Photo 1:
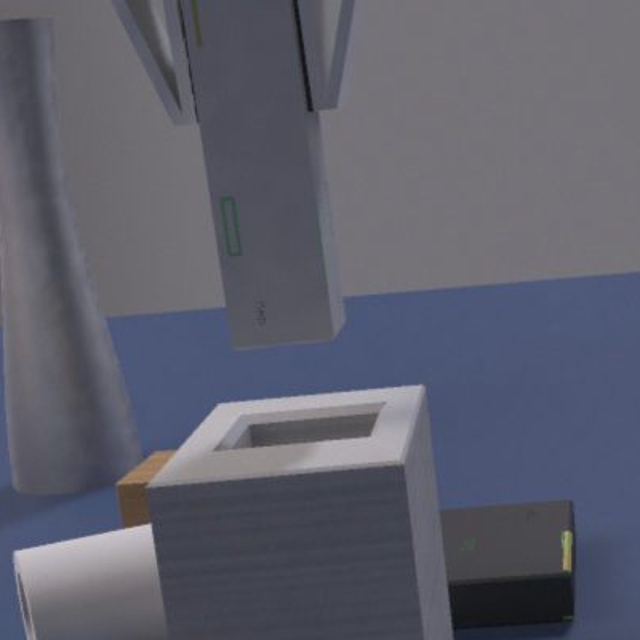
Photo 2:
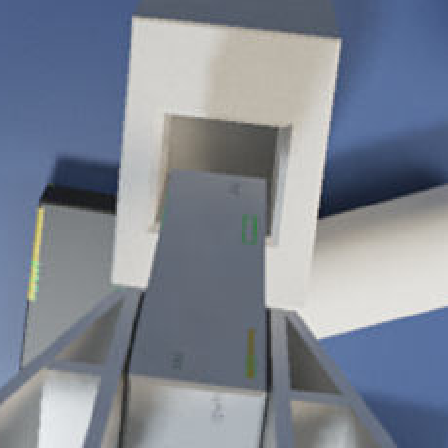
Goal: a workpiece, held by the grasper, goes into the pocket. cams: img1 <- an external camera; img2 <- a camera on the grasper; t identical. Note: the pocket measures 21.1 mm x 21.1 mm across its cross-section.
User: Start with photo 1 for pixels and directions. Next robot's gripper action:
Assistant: It's lined up and straight, so push it straight in.
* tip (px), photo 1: [291, 337]
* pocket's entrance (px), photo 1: [304, 425]
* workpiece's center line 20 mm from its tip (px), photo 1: [272, 204]
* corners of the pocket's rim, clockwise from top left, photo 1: [247, 416], [378, 403], [365, 435], [223, 448]
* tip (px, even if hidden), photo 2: [214, 215]
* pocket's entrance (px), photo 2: [217, 178]
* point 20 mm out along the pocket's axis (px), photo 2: [210, 233]
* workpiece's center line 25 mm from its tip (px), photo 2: [205, 298]
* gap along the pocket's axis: 13.7 mm
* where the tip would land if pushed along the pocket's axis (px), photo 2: [219, 180]
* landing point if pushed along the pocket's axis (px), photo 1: [302, 425]
